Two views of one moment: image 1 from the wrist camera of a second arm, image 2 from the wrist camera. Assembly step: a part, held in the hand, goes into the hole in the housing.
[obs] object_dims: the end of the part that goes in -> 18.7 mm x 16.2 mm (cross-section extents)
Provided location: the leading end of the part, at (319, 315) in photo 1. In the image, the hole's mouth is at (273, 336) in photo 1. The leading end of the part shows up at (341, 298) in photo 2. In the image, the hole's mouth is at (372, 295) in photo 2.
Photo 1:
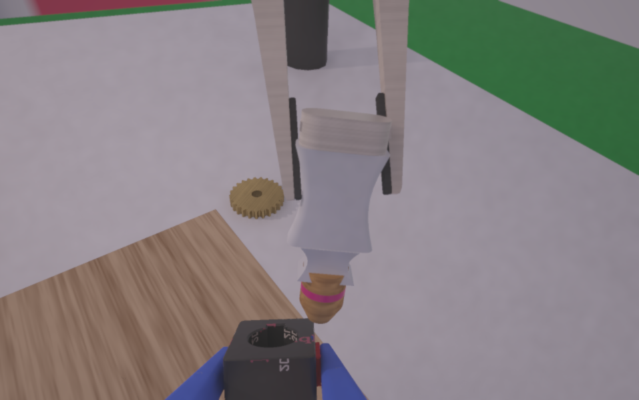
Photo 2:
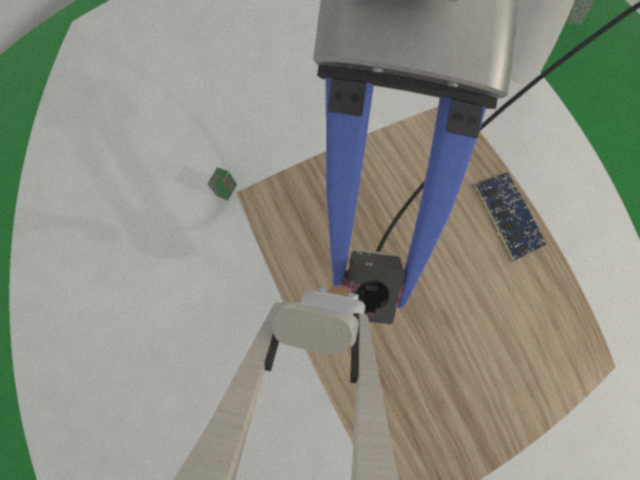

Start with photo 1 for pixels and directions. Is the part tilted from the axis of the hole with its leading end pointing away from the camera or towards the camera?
Away
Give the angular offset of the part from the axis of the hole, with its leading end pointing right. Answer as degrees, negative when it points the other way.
-6
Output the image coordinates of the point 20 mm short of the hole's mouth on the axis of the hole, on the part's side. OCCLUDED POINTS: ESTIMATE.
(271, 283)
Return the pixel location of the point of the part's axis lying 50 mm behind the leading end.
(336, 191)
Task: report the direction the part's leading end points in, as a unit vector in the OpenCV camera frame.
[-0.11, 0.91, 0.39]
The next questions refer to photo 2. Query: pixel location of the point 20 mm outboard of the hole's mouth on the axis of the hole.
(373, 314)
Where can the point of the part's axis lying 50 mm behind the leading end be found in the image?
(324, 316)
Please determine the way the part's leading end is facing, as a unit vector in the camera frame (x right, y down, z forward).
[0.19, 0.02, 0.98]
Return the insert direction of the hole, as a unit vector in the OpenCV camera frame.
[0.11, -0.33, 0.94]
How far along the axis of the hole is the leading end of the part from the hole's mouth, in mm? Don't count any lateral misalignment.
7.0 mm
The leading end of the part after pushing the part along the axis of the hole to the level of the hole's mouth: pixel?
(342, 292)
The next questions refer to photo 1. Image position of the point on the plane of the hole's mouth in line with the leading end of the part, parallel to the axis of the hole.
(319, 333)
